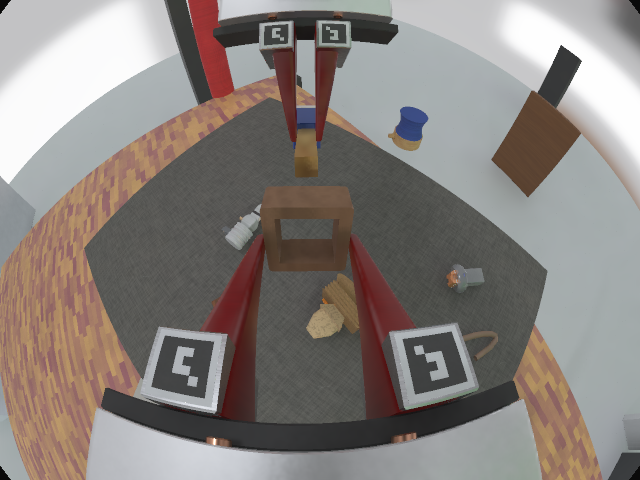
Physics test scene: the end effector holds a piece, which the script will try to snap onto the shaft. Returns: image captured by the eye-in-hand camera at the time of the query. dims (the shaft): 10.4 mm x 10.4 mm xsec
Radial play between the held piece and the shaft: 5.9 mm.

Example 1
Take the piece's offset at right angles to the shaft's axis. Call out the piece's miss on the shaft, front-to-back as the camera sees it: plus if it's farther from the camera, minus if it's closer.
+14.2 mm
